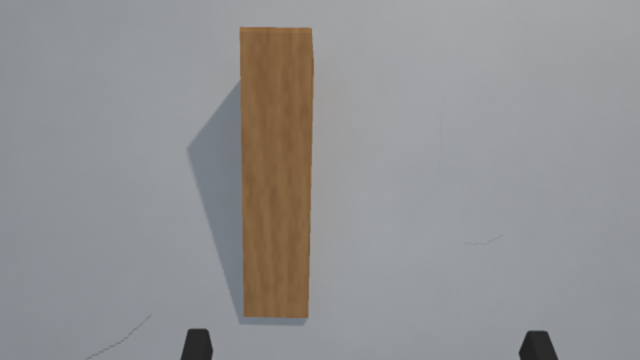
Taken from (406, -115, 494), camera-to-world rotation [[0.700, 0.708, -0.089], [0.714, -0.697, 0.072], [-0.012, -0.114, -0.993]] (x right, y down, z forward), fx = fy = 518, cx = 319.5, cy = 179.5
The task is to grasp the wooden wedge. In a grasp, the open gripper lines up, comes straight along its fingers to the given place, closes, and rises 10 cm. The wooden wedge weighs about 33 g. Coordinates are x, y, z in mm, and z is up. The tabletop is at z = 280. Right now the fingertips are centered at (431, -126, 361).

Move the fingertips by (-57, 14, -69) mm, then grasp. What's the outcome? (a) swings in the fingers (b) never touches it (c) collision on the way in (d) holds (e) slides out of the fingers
d

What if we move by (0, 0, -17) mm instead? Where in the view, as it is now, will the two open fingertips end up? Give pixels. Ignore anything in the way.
(224, 328) and (499, 329)
